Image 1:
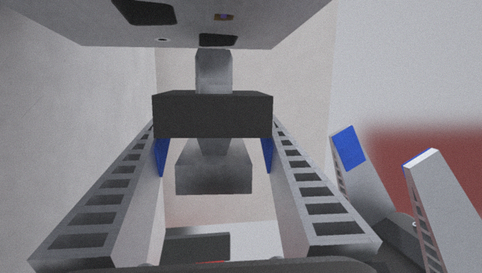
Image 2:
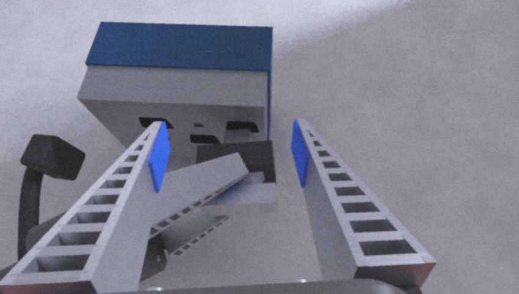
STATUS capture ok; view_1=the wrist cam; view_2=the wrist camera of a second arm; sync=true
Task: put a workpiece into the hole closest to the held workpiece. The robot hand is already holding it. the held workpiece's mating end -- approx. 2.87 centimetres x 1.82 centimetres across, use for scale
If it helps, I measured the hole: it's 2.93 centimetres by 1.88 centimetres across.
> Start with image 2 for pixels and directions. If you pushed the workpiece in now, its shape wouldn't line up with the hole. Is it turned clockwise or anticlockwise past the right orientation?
It's turned anticlockwise past it.

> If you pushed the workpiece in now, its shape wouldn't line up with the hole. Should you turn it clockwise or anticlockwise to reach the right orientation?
Turn it clockwise.

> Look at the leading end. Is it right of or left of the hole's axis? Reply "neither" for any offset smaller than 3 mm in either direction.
neither

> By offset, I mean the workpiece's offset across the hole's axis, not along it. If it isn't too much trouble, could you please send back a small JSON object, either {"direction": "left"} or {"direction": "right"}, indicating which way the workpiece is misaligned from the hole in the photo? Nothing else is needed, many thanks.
{"direction": "left"}

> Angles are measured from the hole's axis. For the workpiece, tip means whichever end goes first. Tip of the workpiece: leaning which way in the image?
Left

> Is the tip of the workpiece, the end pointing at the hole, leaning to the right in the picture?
No

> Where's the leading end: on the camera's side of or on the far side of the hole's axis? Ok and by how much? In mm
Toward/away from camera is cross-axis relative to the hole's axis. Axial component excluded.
Far side, 2.1 mm
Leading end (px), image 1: [214, 50]
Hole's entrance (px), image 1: [217, 40]
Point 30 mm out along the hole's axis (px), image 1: [218, 98]
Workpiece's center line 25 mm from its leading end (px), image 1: [214, 99]
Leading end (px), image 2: [239, 133]
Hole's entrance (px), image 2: [241, 127]
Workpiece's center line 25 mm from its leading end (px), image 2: [239, 160]
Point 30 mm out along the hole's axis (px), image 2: [238, 158]
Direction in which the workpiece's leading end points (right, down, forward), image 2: [-0.04, -0.91, 0.42]
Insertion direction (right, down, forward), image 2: [0.06, -0.90, 0.42]
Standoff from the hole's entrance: 5.5 mm
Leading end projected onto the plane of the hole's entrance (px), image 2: [239, 128]
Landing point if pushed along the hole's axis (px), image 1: [214, 39]

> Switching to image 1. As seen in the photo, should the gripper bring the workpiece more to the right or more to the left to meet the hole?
It should bring it more to the right.

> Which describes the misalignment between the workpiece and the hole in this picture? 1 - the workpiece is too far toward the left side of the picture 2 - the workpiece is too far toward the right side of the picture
1
